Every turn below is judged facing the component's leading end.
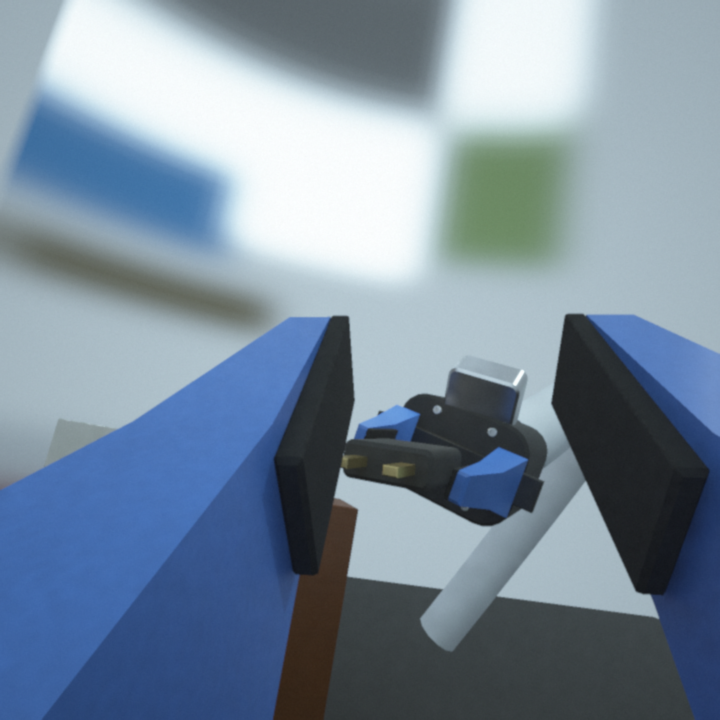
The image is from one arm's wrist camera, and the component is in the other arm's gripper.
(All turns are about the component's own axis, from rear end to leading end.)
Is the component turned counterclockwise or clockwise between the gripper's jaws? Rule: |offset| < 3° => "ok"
counterclockwise
